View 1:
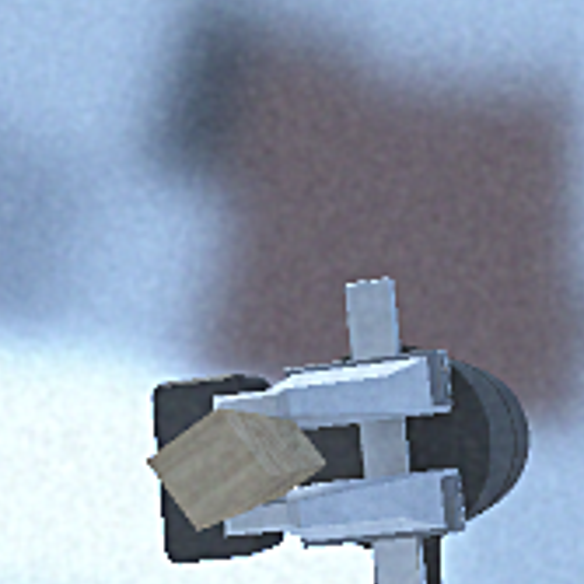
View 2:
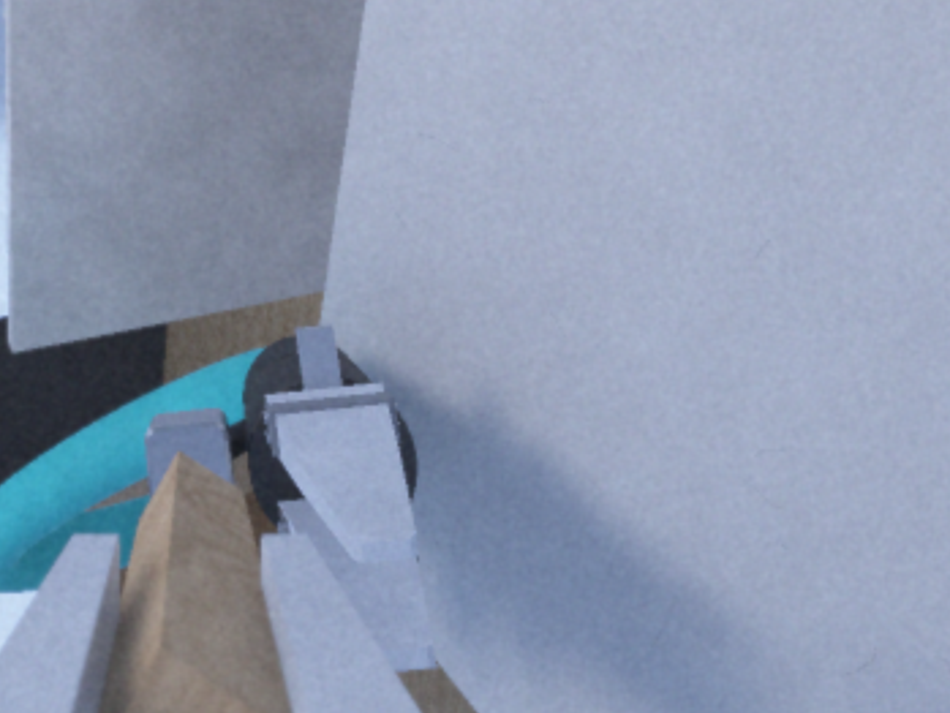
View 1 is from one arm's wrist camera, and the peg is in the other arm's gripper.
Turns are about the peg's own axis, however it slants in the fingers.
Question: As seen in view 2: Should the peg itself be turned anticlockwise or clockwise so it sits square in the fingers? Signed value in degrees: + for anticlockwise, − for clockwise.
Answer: +30.8
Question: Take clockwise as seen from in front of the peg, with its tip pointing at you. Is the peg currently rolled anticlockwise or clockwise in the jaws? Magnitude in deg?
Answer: Anticlockwise, 30.8°
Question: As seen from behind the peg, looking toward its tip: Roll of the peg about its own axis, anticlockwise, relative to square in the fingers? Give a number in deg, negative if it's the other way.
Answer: -30.8
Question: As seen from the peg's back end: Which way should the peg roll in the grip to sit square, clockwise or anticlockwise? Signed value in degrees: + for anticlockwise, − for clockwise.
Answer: +30.8
